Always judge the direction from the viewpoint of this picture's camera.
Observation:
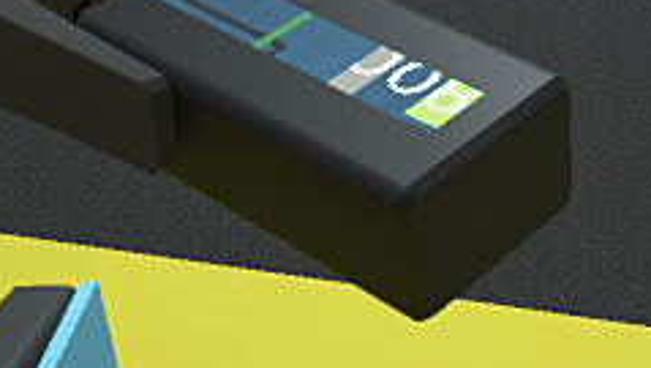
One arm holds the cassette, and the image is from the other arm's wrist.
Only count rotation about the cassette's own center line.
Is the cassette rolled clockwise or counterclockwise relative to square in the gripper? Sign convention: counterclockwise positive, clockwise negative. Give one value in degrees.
10.6
